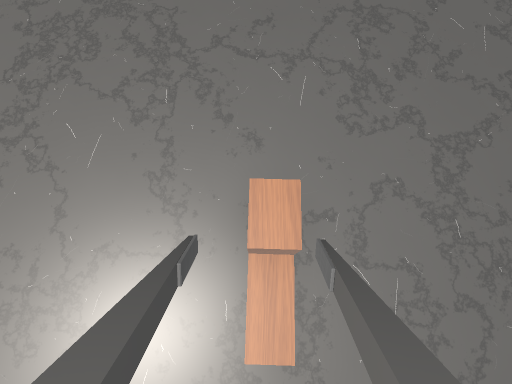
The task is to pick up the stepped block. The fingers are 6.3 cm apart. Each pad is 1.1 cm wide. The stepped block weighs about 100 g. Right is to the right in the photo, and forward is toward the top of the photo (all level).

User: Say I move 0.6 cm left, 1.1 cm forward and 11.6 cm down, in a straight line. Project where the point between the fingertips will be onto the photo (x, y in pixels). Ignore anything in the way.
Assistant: (250, 247)

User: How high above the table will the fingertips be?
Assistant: 0.2 cm

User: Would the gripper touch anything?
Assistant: Yes.
